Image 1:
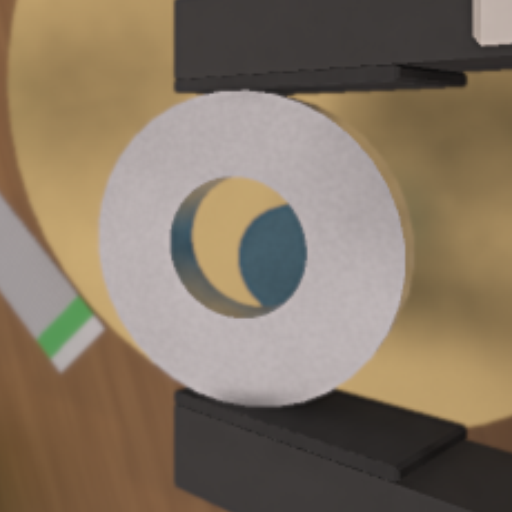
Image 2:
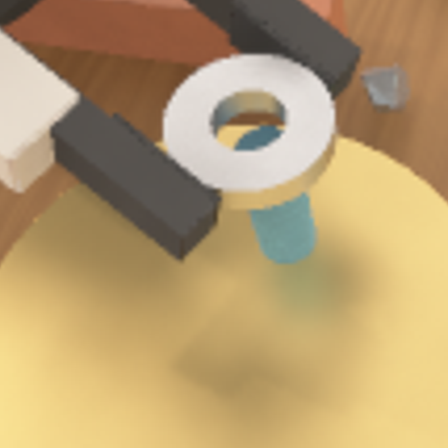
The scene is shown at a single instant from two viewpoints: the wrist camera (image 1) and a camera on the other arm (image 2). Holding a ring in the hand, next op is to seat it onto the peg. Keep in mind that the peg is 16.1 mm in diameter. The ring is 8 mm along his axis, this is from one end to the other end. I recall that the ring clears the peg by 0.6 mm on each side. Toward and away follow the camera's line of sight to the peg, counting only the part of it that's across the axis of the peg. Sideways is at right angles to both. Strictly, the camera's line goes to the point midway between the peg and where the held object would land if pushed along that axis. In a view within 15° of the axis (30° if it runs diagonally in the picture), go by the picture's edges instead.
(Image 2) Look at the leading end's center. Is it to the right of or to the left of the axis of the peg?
left

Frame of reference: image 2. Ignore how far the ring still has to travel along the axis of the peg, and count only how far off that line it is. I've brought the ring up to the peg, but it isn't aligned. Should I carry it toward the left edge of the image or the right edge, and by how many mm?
The right edge, 2 mm

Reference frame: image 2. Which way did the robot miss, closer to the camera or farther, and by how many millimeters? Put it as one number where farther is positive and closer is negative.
-4 mm

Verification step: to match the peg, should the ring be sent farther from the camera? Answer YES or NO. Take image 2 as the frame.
YES
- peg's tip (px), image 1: (292, 261)
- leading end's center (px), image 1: (254, 239)
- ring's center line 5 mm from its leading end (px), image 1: (242, 244)
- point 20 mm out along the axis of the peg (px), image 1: (249, 283)
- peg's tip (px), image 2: (265, 152)
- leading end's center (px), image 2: (253, 140)
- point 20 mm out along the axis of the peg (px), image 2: (252, 100)
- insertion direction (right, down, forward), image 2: [0.03, 0.50, 0.87]
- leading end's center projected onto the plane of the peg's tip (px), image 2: (261, 168)
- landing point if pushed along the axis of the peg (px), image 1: (278, 231)
